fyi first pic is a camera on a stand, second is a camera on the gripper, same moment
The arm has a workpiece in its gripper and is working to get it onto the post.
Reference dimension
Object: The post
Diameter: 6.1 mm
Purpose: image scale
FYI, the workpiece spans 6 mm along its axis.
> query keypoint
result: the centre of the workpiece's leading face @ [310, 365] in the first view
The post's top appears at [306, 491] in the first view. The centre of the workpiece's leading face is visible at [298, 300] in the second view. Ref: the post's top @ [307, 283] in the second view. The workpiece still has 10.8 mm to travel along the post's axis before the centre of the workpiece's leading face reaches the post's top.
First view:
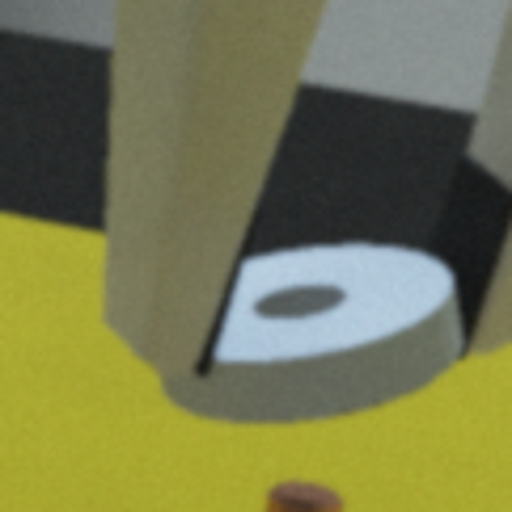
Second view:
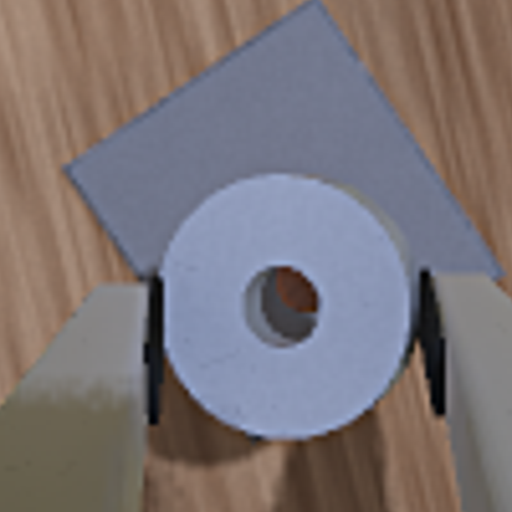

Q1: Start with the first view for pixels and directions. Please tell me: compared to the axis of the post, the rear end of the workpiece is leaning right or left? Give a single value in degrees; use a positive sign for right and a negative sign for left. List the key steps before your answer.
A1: Leading end at [310, 365]
10 mm back along its center line: [290, 252]
If it were straight, that would be at [326, 247]
The difference has a component of 35.2 px left
At about 12.91 px/mm, that's 35.2 / 12.91 = 2.7 mm
Its rear end leans asin(2.7 / 10) = 16° that way, so its leading end points right
Answer: -16
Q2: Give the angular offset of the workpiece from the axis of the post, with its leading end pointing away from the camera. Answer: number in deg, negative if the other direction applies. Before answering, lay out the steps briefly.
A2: If it were straight, the workpiece would be seen about 74° from end-on
It's seen about 68° from end-on
Its rear end leans 74 - 68 = 6° closer to the camera, so its leading end points farther from the camera
Answer: +6
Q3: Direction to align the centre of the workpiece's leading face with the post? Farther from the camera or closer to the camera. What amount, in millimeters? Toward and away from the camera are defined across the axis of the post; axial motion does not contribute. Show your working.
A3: Leading end at [310, 365], post at [306, 491]
Gap along the axis ≈ 10.8 mm
Pushed straight on, it lands at [294, 491]
Its miss has a component of 2.1 px closer to the camera
Scale that way ≈ 3.67 px/mm
Offset = 2.1 / 3.67 = 0.6 mm
Answer: Farther, 0.6 mm
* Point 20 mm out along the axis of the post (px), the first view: [336, 257]
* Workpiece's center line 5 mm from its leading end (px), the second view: [283, 305]
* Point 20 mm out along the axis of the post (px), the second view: [312, 318]
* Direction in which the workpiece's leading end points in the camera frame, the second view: [0.29, 0.00, 0.96]
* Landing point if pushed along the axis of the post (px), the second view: [296, 282]
